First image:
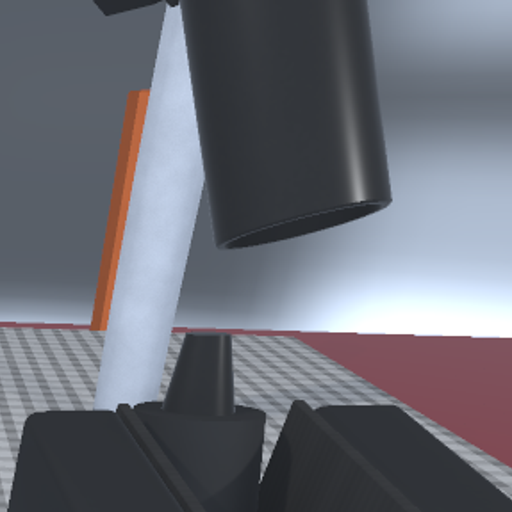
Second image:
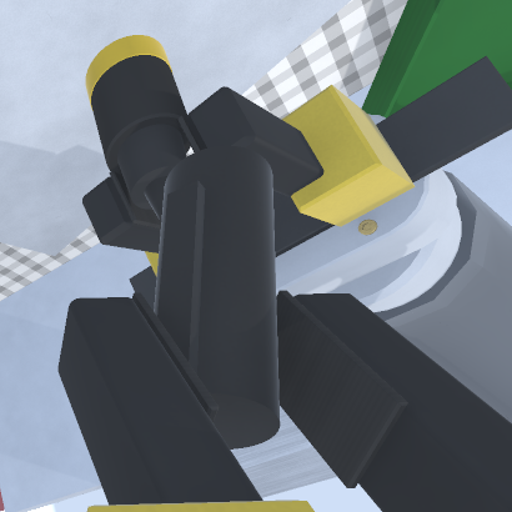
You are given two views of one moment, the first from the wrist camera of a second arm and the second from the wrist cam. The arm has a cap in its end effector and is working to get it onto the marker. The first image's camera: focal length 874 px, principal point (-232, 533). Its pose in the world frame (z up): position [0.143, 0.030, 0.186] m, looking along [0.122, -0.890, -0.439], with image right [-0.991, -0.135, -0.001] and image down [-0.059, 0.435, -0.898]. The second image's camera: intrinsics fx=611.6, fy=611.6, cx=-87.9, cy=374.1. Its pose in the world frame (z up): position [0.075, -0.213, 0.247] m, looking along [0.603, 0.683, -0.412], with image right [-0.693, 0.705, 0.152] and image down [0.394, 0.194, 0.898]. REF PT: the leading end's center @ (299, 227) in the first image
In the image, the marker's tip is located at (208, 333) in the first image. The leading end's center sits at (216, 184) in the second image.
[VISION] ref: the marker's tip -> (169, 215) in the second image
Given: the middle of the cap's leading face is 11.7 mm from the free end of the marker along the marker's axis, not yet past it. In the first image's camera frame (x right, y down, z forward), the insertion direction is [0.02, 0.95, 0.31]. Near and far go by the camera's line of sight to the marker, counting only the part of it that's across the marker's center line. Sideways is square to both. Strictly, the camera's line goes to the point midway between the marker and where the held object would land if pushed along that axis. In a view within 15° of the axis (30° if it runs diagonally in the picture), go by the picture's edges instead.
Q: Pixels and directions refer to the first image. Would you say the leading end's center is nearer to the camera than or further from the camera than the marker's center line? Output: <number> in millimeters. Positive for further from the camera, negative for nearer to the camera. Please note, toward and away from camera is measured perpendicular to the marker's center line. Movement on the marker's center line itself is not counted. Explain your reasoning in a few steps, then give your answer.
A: The first image: leading end at (299, 227), marker at (208, 333)
The second image: leading end at (216, 184), marker at (169, 215)
Let g be the gap along the axis, d the offset away from the first image's camera, and s the offset to the right in the first image
s ≈ 8.1 mm
In the first image it looks 13.3 mm out along the axis: 1.0 g + 0.09 d = 13.3
In the second image it looks -2.7 mm out along the axis: 0.78 g - 0.62 d + 0.05 s = -2.7
Solving: g = 11.5 mm, d = 19.5 mm
Final answer: 19.5

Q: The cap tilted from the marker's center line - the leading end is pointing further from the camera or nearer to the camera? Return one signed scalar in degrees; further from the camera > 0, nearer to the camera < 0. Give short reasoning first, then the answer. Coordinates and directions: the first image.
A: If it were straight, the cap would be seen about 91° from end-on
It's seen about 97° from end-on
Its back end leans 97 - 91 = 6° further from the camera, so its leading end points nearer to the camera
Final answer: -6

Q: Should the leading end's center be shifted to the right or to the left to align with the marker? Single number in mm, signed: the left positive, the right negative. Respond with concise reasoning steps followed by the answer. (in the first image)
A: Leading end at (299, 227), marker at (208, 333)
Gap along the axis ≈ 11.7 mm
Pushed straight on, it lands at (284, 321)
Its miss has a component of 73.7 px to the right
Scale that way ≈ 9.15 px/mm
Offset = 73.7 / 9.15 = 8.1 mm
Final answer: 8.1

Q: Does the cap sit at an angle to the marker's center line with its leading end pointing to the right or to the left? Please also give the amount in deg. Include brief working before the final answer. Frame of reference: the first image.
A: Leading end at (299, 227)
20 mm back along its center line: (278, 66)
If it were straight, that would be at (328, 51)
The difference has a component of 48.7 px to the left
At about 9.52 px/mm, that's 48.7 / 9.52 = 5.1 mm
Its back end leans asin(5.1 / 20) = 15° that way, so its leading end points to the right
Final answer: right, 15°
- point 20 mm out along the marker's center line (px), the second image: (190, 283)
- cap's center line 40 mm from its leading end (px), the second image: (211, 351)
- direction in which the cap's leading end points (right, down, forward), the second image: [0.25, -0.85, 0.46]
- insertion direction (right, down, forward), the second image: [-0.03, -0.88, 0.48]
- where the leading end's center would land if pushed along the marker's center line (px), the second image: (201, 143)
